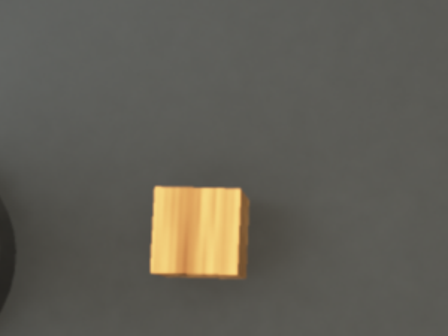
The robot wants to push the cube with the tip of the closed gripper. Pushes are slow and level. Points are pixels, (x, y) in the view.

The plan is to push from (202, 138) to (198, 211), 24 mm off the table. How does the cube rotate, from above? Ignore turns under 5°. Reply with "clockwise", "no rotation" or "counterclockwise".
no rotation
